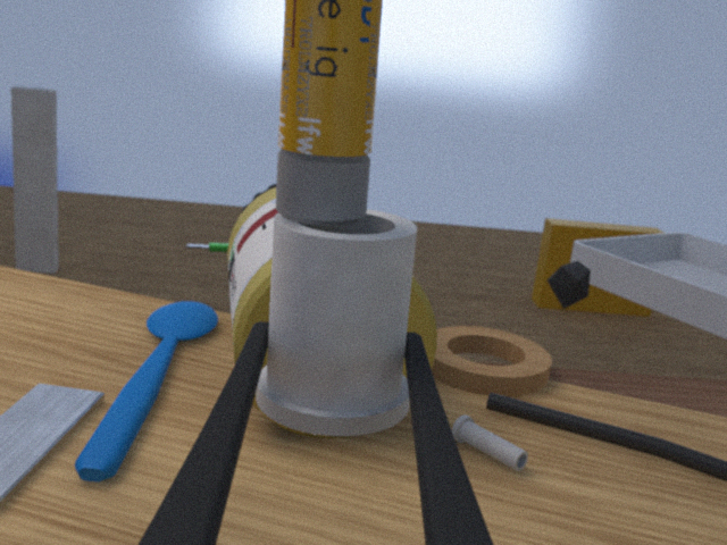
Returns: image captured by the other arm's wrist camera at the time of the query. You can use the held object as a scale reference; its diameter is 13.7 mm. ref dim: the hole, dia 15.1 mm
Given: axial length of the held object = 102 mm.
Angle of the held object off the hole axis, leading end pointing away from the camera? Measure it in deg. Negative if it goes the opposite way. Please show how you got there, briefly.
If it were straight, the held object would be seen about 77° from end-on
It's seen about 77° from end-on
Its tail end leans 77 - 77 = 0°
So: 0
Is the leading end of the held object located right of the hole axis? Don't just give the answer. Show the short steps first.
Leading end at (320, 216), hole at (345, 221)
Gap along the axis ≈ 0.4 mm
Pushed straight in, it lands at (320, 218)
Its miss has a component of 25.3 px left
Scale that way ≈ 6.65 px/mm
Offset = 25.3 / 6.65 = 3.8 mm
So: No
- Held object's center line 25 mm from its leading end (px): (331, 44)
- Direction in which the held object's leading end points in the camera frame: [-0.08, 0.96, 0.29]
